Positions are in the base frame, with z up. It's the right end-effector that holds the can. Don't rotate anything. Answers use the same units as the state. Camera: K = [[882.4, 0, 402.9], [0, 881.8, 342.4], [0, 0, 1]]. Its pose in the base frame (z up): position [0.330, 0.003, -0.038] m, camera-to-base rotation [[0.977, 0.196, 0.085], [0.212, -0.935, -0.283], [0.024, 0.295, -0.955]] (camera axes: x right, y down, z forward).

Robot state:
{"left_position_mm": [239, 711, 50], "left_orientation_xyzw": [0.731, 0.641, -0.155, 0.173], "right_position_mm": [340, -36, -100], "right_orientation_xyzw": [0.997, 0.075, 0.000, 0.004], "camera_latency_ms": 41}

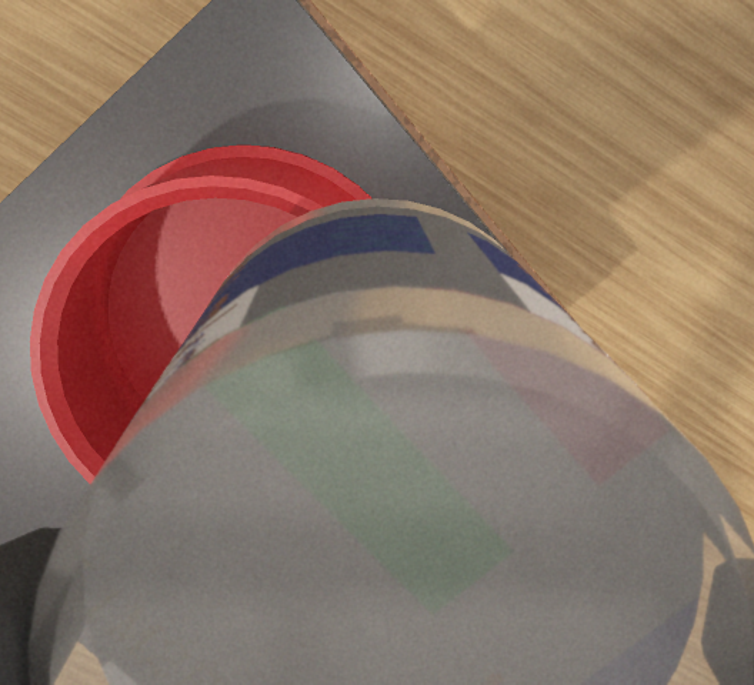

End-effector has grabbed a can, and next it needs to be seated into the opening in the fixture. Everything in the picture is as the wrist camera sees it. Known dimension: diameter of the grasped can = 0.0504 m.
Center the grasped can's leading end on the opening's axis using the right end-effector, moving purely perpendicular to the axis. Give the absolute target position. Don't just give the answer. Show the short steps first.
Now at [340, -36, -100]
Move by [-23, -9, 0]
x: 340 - 23 = 317
y: -36 - 9 = -45
z: -100 + 0 = -100
So: [317, -45, -100]

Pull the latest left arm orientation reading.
[0.731, 0.641, -0.155, 0.173]

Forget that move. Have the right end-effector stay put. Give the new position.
[340, -36, -100]
